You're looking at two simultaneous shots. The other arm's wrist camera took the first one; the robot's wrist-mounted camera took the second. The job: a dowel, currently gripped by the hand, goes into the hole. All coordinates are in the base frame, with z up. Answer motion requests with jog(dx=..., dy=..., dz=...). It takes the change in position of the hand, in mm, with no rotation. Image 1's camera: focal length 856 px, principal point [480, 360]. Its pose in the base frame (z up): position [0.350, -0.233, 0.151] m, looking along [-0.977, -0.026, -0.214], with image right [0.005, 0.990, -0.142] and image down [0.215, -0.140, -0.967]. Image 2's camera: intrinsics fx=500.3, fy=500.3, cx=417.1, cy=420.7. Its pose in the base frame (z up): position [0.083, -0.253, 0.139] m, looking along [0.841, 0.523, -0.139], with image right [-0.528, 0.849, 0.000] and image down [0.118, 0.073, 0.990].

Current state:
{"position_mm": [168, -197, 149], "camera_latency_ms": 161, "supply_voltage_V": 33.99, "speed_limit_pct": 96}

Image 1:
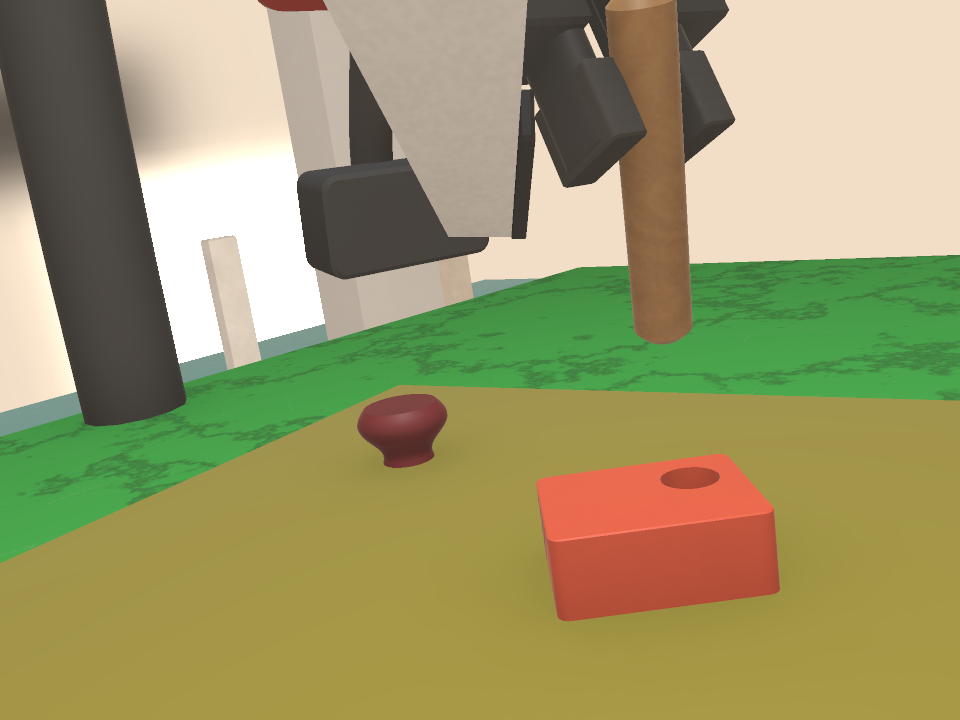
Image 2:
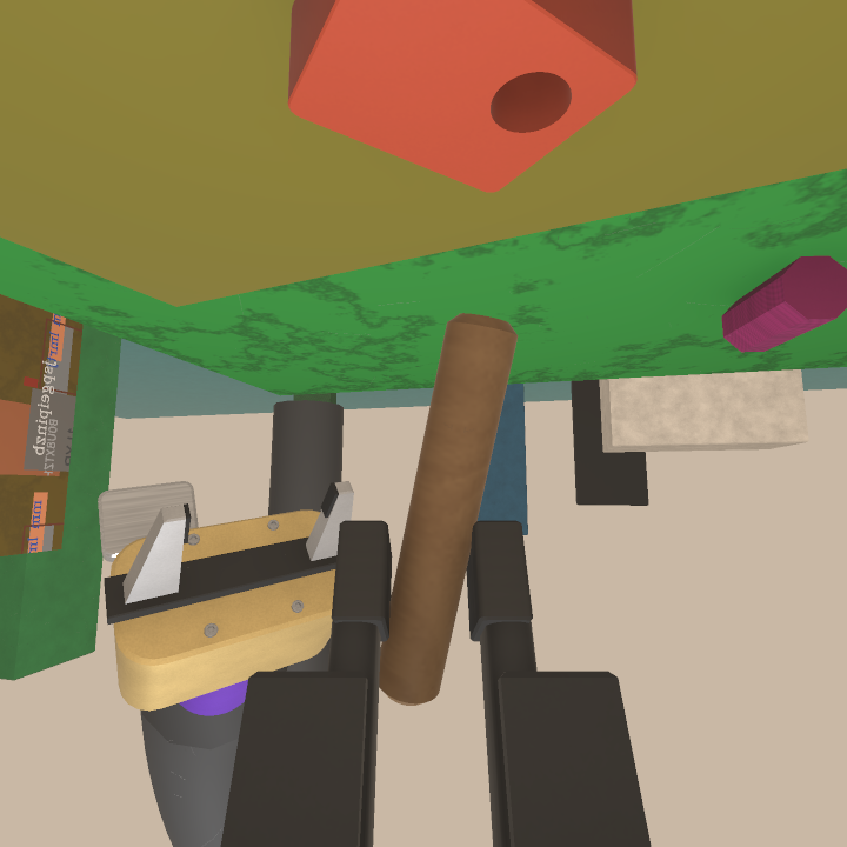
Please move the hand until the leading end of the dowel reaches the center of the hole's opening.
jog(dx=-9, dy=5, dz=-40)

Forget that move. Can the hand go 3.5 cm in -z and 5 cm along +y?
jog(dx=0, dy=50, dz=-35)
